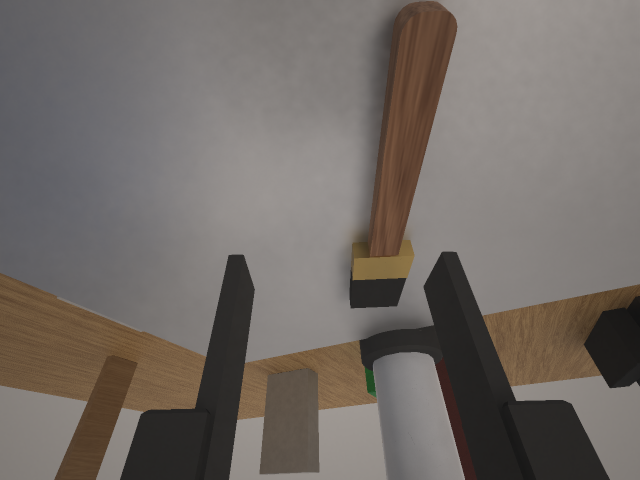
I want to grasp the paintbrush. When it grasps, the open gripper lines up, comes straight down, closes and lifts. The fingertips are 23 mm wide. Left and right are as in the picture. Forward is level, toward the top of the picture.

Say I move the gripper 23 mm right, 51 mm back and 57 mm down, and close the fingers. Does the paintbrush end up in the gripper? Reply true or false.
true

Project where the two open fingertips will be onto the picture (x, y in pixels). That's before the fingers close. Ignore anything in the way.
(313, 239) and (420, 238)
